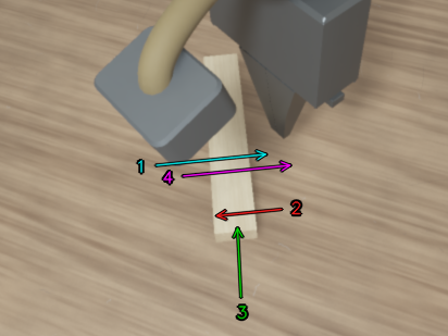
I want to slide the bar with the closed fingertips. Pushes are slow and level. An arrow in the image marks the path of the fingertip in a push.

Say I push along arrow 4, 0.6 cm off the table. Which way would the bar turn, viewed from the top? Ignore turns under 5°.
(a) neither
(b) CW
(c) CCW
c
